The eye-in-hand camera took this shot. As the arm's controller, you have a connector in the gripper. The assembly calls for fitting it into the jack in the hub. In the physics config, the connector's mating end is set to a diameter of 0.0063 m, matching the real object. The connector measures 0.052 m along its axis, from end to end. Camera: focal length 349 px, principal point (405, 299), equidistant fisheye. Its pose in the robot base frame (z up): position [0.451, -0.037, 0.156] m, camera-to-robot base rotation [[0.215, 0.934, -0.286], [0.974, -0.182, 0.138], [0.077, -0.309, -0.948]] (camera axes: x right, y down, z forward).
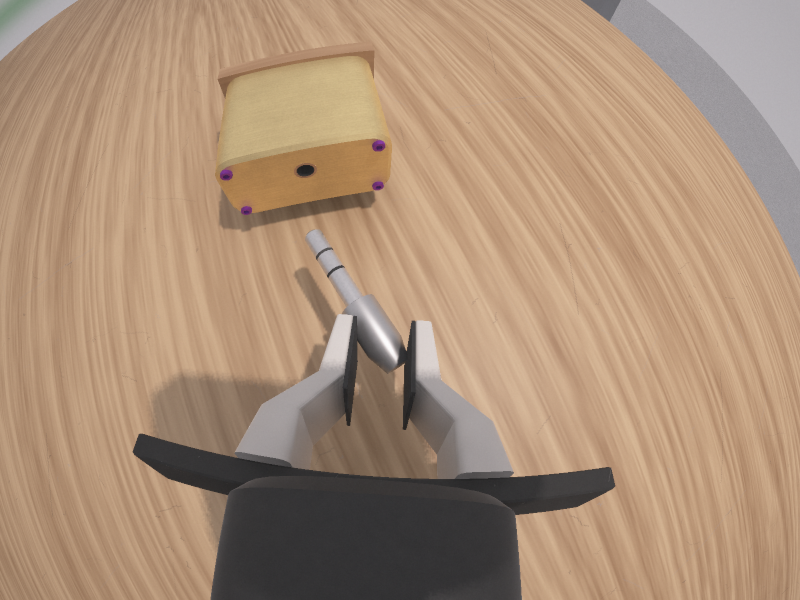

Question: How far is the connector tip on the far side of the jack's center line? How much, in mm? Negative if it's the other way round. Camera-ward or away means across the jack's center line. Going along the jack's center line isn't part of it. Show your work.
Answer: Tip at (311, 233), jack at (305, 170)
Gap along the axis ≈ 27.9 mm
Pushed straight in, it lands at (305, 170)
Its miss has a component of 0.0 px to the far side
Scale that way ≈ 1.69 px/mm
Offset = 0.0 / 1.69 = 0.0 mm
=> 0.0
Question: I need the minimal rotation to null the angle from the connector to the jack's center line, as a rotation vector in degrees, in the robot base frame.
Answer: [0, 1, -22]
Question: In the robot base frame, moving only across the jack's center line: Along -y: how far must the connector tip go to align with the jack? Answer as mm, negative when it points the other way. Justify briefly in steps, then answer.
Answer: Move right ≈ 0.0 mm, along [0.00, 0.99, -0.11]
Move to the far side ≈ 0.0 mm, along [0.00, -0.11, -0.99]
y: 0.0 × 0.99 + 0.0 × -0.11 = 0.0 mm
=> 0.0
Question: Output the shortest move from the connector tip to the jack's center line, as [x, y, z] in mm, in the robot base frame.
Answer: [0.0, 0.0, 0.0]
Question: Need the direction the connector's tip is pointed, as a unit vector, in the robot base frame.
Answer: [-0.93, -0.37, -0.01]
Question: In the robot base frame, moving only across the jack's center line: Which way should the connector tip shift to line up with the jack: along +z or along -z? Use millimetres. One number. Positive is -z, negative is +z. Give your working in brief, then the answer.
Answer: Move right ≈ 0.0 mm, along [0.00, 0.99, -0.11]
Move to the far side ≈ 0.0 mm, along [0.00, -0.11, -0.99]
z: 0.0 × -0.11 + 0.0 × -0.99 = 0.0 mm
=> 0.0
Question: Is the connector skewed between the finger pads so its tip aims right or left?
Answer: Left
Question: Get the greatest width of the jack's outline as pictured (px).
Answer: 18 px
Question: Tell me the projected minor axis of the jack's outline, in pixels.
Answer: 12 px
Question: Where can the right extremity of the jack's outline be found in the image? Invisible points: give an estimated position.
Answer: (314, 169)
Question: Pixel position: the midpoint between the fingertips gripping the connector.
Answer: (382, 342)
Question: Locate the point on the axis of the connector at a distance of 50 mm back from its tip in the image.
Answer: (394, 360)
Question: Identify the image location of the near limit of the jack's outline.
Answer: (304, 164)
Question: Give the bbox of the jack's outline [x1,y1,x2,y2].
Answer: [296, 164, 314, 176]
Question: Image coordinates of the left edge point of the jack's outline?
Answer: (296, 171)
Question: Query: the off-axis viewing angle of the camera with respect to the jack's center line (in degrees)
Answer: 50°
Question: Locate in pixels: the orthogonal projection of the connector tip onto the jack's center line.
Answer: (311, 233)
